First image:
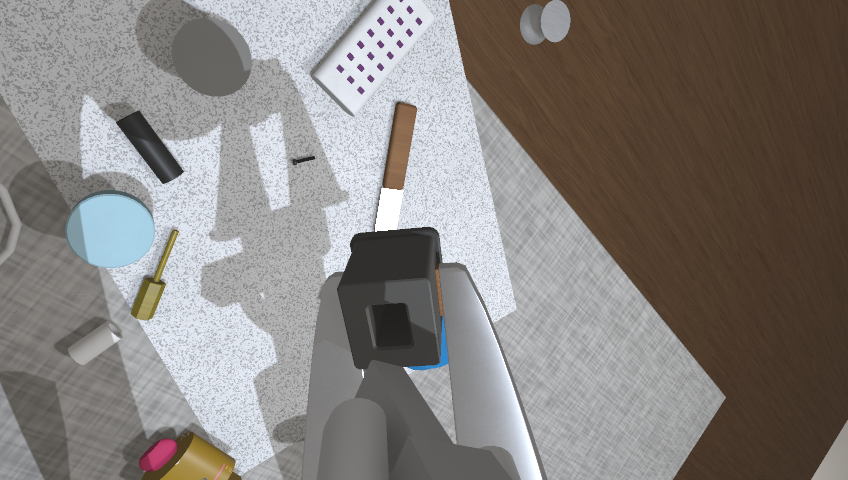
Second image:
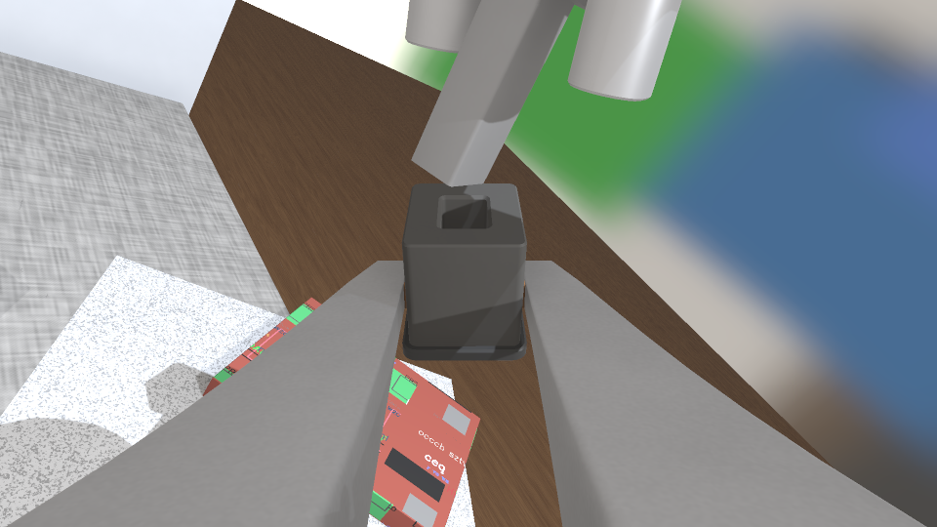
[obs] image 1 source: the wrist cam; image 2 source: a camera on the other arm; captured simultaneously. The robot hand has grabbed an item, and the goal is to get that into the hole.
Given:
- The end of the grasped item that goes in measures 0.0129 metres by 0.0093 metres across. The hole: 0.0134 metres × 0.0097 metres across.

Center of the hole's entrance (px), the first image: (390, 327)
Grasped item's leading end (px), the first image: (378, 386)
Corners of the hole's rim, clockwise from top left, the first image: (367, 306), (405, 304), (412, 346), (376, 348)
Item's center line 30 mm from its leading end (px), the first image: (421, 468)
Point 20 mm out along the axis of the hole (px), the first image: (379, 380)
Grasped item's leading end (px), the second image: (448, 171)
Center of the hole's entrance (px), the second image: (464, 211)
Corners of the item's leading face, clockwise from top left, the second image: (409, 159), (447, 158), (484, 183), (450, 187)
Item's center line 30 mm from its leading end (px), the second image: (527, 7)
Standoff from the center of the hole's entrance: 13 mm
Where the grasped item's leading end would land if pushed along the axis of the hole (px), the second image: (449, 231)
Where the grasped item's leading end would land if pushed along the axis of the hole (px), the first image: (384, 353)

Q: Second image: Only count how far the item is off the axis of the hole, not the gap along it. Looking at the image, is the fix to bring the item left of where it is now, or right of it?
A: The fix is to bring it right.

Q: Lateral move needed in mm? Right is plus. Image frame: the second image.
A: 3 mm

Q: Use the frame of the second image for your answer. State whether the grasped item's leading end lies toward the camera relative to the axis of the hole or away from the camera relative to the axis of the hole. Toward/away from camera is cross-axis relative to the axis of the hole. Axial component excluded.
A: Toward

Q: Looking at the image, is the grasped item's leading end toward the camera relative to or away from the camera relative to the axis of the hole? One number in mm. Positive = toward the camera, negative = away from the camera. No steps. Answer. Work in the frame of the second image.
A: 8

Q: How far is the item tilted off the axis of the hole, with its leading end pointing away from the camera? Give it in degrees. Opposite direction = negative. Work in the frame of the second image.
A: -6.4

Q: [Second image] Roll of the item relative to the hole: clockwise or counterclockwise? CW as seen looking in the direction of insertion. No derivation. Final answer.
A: Clockwise
